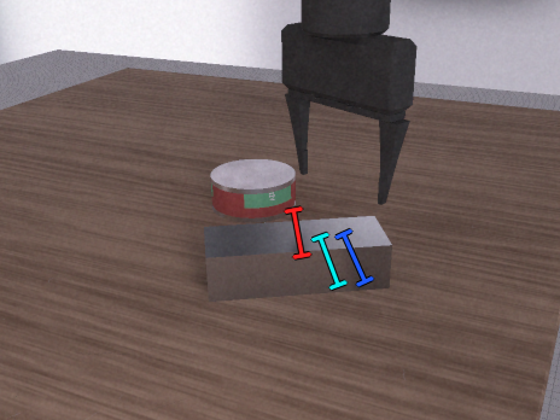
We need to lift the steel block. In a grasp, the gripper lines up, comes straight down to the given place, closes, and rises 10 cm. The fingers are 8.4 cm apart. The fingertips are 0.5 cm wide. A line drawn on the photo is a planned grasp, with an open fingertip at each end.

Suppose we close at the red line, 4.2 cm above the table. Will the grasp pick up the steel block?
No
